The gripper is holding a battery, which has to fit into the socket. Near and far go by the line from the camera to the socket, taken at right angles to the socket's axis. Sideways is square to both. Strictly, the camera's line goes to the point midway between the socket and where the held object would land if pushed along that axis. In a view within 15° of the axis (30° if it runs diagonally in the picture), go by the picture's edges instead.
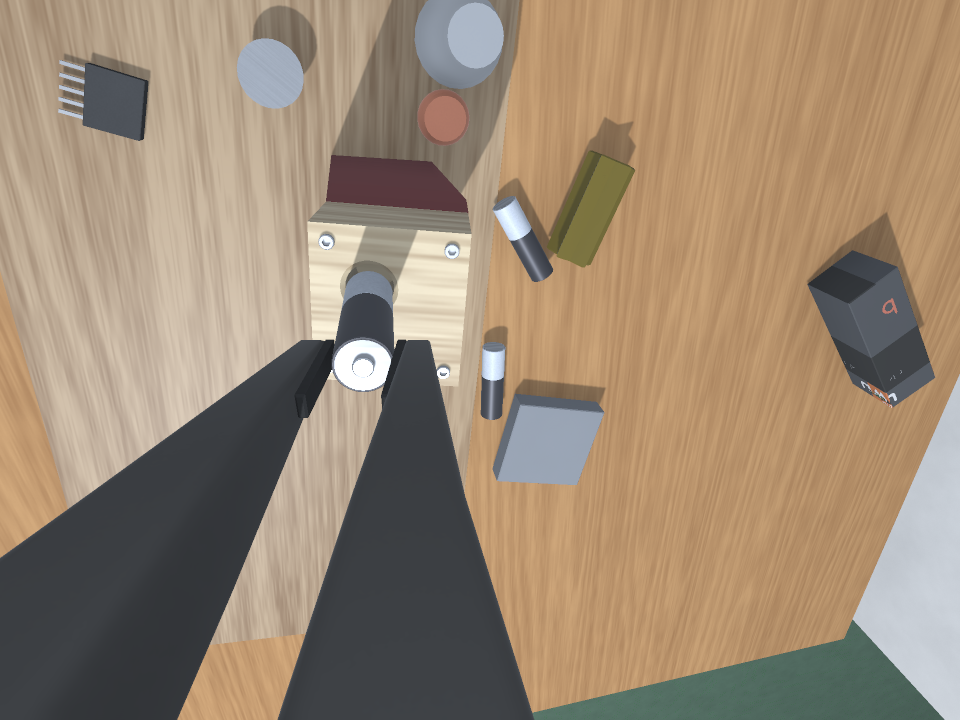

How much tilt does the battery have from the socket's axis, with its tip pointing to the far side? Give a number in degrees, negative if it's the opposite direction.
3
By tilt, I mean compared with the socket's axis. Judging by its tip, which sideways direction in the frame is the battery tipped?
Left
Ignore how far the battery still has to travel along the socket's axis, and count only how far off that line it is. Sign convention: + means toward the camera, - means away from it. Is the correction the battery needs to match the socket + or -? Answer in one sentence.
The correction is +.
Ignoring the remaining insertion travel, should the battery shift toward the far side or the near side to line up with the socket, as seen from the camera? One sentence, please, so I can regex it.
It should shift toward the near side.
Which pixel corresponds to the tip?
(369, 293)
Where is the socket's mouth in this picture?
(369, 288)
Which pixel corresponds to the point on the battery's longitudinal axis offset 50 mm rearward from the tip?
(363, 365)
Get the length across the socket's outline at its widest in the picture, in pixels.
50 px
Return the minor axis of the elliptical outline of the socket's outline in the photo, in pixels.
45 px
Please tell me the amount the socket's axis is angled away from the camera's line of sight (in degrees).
21°
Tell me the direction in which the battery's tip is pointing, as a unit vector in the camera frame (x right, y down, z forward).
[-0.15, -0.42, 0.89]
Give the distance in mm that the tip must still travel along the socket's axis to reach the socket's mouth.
2 mm
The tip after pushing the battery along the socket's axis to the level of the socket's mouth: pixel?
(369, 290)
